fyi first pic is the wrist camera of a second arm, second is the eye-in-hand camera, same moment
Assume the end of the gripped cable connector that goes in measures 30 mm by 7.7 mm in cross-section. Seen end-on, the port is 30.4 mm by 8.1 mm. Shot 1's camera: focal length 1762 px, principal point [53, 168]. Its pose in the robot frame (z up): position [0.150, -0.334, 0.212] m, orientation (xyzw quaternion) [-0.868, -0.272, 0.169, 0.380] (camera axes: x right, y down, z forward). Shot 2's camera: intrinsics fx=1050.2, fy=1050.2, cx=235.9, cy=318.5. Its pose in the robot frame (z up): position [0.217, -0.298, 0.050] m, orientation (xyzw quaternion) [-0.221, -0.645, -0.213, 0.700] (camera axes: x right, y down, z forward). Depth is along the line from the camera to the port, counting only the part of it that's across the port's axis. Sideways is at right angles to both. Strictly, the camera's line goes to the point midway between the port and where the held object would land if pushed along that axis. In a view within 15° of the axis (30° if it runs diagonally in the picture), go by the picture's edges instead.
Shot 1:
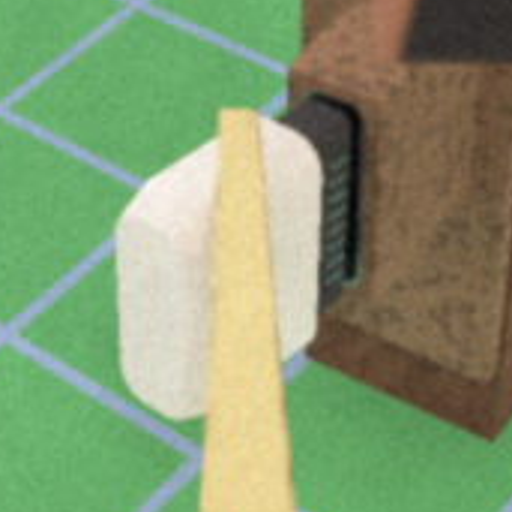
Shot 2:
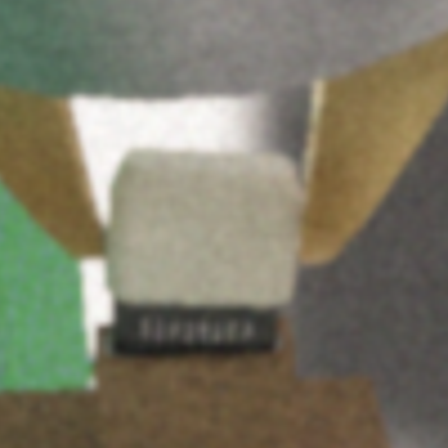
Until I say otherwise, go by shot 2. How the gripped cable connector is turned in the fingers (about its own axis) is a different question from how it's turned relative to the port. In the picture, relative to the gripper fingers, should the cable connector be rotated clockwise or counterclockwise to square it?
It should be rotated clockwise.

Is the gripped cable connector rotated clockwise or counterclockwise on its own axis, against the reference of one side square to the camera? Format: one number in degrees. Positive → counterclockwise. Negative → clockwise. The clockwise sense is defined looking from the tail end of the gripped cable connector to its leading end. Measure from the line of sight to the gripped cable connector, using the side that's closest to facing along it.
+8.2

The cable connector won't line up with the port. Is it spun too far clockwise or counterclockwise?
It's spun 2.9° too far counterclockwise.

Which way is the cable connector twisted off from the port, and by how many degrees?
Counterclockwise, 2.9°

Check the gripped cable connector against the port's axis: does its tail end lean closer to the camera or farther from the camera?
farther

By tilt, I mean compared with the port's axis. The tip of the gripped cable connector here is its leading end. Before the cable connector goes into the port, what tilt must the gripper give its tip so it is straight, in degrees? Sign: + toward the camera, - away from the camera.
-9.0°

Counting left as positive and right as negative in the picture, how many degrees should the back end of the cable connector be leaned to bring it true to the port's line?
5.5°

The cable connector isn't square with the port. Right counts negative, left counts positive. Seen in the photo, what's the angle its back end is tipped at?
-5.5°

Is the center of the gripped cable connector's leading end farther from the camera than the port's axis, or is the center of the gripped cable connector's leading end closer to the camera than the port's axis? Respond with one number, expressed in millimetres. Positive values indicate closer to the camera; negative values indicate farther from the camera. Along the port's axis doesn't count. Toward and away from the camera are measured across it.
0
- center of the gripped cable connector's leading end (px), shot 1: [324, 201]
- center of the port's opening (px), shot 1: [331, 191]
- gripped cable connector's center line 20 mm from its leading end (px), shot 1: [221, 272]
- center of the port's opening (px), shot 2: [193, 340]
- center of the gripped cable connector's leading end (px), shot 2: [192, 331]
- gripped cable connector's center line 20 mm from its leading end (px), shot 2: [202, 229]
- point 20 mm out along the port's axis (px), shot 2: [192, 247]
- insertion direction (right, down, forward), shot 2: [-0.01, 0.81, 0.58]
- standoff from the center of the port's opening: 2 mm
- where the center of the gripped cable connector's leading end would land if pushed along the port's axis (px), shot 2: [193, 341]
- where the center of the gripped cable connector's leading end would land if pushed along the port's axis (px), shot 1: [332, 192]

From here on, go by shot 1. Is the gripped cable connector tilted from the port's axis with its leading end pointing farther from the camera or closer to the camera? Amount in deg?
0.9° farther
